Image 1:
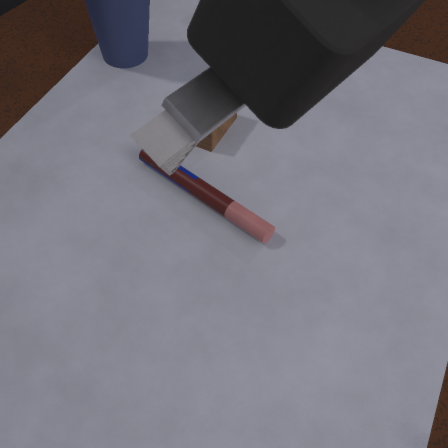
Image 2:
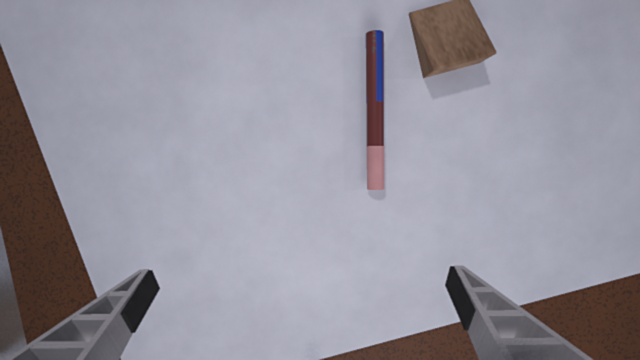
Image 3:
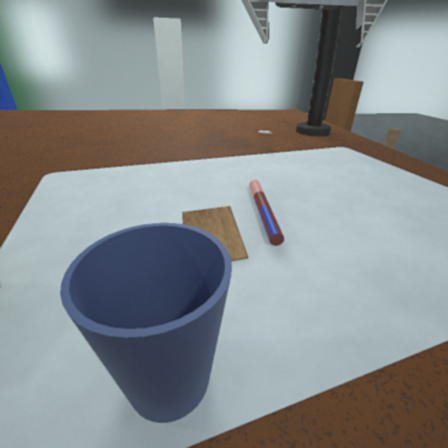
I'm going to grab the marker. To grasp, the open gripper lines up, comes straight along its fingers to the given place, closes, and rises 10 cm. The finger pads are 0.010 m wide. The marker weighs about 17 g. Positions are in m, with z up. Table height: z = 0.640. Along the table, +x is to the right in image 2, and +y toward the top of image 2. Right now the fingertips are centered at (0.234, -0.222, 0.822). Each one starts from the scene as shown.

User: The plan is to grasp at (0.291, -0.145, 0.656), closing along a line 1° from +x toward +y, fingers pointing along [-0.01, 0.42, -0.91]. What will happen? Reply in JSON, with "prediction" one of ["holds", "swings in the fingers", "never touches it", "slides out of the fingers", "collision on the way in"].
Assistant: {"prediction": "slides out of the fingers"}

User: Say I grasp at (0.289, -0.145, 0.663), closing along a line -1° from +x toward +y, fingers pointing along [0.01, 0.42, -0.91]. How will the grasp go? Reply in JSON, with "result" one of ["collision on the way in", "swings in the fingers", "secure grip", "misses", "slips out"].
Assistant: {"result": "misses"}

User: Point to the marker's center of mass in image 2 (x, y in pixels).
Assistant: (375, 113)

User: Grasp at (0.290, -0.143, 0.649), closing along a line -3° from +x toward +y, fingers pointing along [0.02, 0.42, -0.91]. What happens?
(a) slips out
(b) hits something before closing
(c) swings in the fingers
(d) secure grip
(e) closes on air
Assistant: d

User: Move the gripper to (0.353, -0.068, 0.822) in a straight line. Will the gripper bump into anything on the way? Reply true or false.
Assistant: false

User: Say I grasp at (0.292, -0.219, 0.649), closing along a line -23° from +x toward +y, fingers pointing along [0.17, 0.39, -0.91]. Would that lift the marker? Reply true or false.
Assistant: false

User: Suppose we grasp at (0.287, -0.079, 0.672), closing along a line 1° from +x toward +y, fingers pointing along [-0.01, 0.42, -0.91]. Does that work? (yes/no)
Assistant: no

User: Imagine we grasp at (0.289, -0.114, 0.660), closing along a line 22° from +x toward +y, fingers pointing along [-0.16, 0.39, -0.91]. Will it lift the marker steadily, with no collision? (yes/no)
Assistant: no
